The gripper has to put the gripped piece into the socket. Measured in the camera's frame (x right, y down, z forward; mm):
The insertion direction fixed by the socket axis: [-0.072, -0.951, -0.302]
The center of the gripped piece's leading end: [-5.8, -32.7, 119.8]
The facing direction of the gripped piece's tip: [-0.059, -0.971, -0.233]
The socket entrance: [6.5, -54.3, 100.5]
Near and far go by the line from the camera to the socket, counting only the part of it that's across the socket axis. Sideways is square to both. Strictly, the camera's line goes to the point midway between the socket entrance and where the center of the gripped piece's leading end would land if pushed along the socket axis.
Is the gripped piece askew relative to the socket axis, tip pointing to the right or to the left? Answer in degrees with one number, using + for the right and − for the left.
0.7
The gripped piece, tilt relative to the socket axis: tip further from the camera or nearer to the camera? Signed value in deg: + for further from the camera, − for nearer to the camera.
4.1
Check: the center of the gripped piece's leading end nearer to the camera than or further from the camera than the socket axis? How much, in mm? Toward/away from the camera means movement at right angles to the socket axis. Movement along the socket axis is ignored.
further, 11.8 mm
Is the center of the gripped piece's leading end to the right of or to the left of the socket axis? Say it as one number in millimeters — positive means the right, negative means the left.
-14.2
